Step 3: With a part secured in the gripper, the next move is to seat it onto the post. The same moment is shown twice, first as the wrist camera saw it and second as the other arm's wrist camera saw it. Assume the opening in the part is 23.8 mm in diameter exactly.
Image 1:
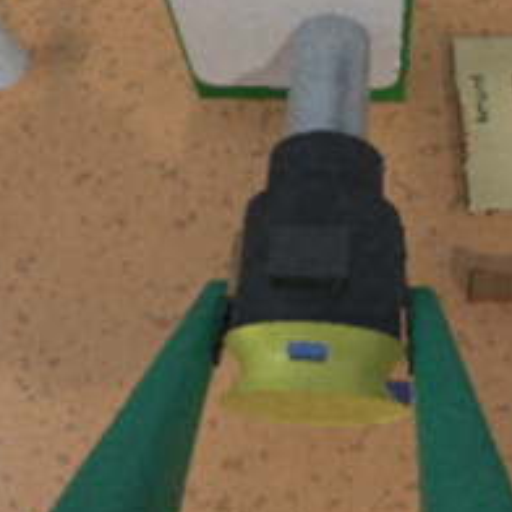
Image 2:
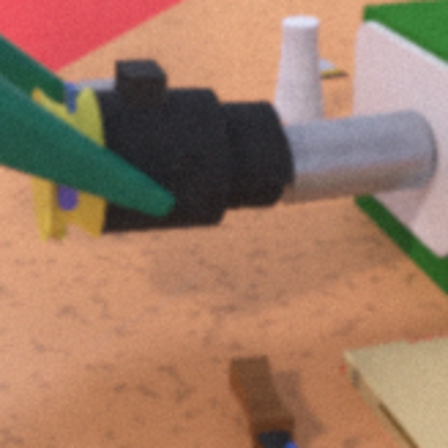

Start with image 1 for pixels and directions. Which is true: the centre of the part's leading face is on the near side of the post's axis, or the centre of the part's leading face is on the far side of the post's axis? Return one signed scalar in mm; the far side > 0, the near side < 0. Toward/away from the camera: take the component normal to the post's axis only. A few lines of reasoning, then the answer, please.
Image 1: leading end at (326, 163), post at (324, 163)
Image 2: leading end at (268, 153), post at (274, 166)
Let g be the gap along the axis, d the offset away from image 1's camera, and s the offset to the right in image 1
s ≈ 0.5 mm
In image 1 it looks -0.2 mm out along the axis: 0.88 g + 0.48 d = -0.2
In image 2 it looks -3.5 mm across the axis (down is positive): 0.87 d + 0.49 s = -3.5
Solving: g = 2.1 mm, d = -4.3 mm
So: -4.3

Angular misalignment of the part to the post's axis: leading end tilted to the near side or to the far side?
far side

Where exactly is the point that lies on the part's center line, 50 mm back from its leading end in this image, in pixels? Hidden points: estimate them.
(315, 358)

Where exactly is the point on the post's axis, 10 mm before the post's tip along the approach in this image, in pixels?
(322, 198)

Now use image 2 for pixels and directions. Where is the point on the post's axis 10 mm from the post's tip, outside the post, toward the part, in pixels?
(238, 170)

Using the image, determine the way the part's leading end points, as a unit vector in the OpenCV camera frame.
[0.98, -0.05, 0.21]

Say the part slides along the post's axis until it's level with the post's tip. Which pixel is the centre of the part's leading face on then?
(275, 153)

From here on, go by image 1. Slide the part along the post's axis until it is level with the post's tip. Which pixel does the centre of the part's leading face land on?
(327, 155)

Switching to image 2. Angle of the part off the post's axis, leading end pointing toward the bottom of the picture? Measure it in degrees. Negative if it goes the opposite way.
4

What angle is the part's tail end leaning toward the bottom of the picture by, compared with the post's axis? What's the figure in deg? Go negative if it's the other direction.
-4
